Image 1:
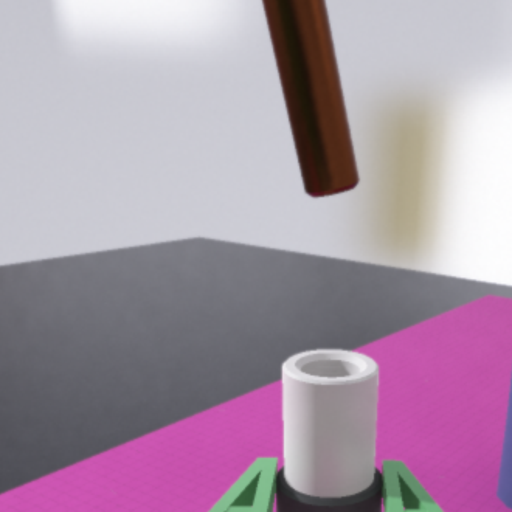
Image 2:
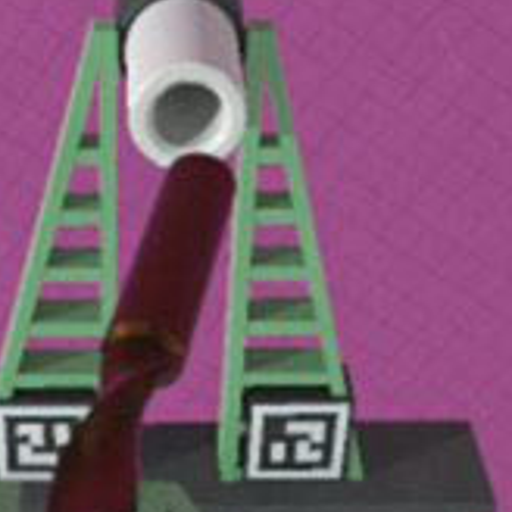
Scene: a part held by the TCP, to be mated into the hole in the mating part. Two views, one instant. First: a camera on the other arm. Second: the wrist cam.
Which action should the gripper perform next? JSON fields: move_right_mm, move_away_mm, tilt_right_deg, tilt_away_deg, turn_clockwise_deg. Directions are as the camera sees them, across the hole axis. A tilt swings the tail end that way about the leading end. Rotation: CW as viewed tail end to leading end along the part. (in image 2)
{"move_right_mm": -0.8, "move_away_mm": 5.7, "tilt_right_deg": 13, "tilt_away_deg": 2, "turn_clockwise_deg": 0}
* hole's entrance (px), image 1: [330, 364]
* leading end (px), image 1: [333, 191]
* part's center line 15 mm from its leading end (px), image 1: [309, 76]
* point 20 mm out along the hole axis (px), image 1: [332, 227]
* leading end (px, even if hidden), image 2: [201, 181]
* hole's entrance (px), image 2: [188, 119]
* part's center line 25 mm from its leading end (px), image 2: [156, 315]
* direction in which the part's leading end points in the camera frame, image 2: [0.21, -0.66, 0.73]
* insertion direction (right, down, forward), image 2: [-0.02, -0.67, 0.74]
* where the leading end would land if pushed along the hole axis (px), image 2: [190, 76]
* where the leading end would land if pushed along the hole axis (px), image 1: [331, 351]
